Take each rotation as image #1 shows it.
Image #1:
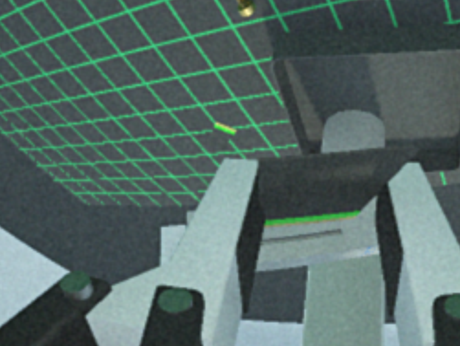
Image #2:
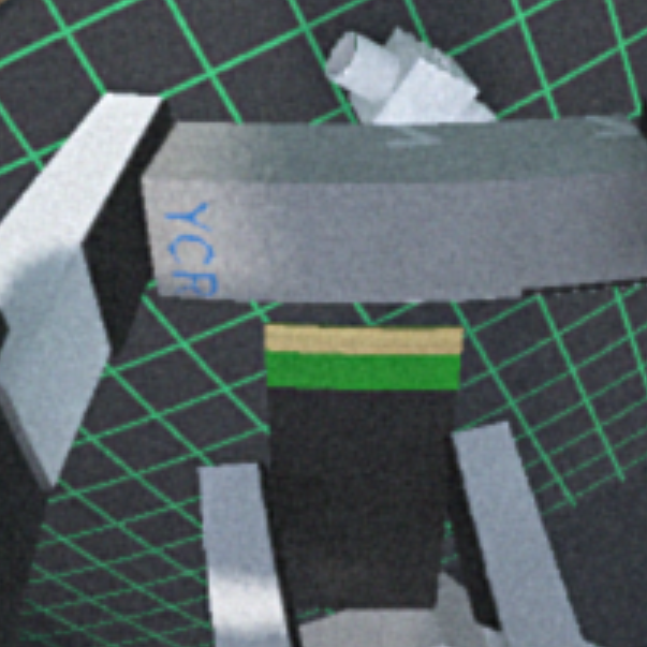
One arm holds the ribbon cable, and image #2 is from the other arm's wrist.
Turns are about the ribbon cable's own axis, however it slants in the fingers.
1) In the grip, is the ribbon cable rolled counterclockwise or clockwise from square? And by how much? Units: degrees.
9° counterclockwise
